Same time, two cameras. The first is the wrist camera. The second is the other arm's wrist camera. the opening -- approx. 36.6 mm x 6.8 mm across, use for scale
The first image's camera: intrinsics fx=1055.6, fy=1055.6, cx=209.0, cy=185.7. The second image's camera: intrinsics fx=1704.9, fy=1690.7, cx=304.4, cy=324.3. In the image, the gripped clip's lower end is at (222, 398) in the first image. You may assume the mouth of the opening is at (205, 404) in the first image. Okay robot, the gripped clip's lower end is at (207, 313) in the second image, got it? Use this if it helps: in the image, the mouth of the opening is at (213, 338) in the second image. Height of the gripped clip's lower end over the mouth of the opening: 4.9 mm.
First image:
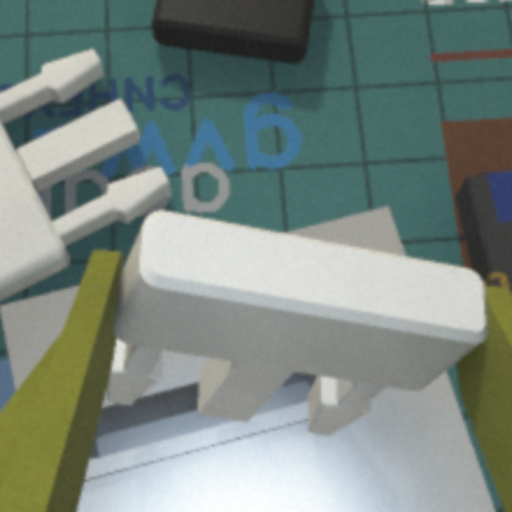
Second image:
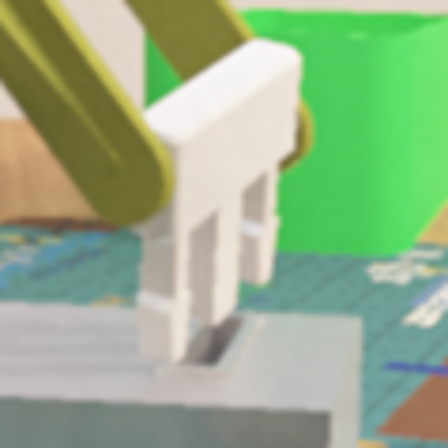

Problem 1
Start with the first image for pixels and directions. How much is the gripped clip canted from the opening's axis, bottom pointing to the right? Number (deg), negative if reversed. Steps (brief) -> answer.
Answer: Bottom at (222, 398)
30 mm back along its center line: (292, 311)
If it were straight, that would be at (221, 350)
The difference has a component of 71.8 px to the right
At about 8.7 px/mm, that's 71.8 / 8.7 = 8.3 mm
Its back end leans asin(8.3 / 30) = 16° that way, so its bottom points to the left
Answer: -16
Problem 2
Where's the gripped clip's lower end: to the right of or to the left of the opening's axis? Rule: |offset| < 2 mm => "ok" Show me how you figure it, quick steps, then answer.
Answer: Bottom at (222, 398), opening at (205, 404)
Gap along the axis ≈ 4.9 mm
Pushed straight in, it lands at (222, 404)
Its miss has a component of 17.0 px to the right
Scale that way ≈ 6.93 px/mm
Offset = 17.0 / 6.93 = 2.5 mm
Answer: right
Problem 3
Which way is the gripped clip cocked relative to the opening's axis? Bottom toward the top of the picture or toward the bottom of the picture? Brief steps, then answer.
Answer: Bottom at (222, 398)
30 mm back along its center line: (292, 311)
If it were straight, that would be at (221, 350)
The difference has a component of 41.3 px toward the top of the picture
At about 8.52 px/mm, that's 41.3 / 8.52 = 4.8 mm
Its back end leans asin(4.8 / 30) = 9° that way, so its bottom points toward the bottom of the picture
Answer: down
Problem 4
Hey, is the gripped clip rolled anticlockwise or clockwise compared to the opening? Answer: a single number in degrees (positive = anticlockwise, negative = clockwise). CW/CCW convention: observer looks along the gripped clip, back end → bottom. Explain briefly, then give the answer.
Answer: Across its bottom, its midline runs from (108, 380) to (331, 415)
Matched to the opening, that would run from (111, 419) to (325, 378)
So it's rolled about 20° clockwise
Answer: -20
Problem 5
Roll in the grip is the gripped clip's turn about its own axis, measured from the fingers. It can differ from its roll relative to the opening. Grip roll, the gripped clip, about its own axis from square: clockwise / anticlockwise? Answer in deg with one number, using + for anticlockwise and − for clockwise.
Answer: 1
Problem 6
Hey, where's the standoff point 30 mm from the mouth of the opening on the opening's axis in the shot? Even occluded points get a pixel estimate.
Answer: (201, 359)
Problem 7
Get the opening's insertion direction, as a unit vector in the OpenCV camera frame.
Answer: [0.02, 0.37, 0.93]
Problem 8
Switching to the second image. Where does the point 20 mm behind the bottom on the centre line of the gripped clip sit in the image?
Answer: (212, 204)
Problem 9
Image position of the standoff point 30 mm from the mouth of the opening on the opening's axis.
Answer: (214, 157)
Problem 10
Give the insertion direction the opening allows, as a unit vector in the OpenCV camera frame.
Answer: [-0.02, 0.97, 0.23]
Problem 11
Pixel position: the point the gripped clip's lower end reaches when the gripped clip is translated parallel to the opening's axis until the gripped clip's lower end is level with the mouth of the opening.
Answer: (206, 342)
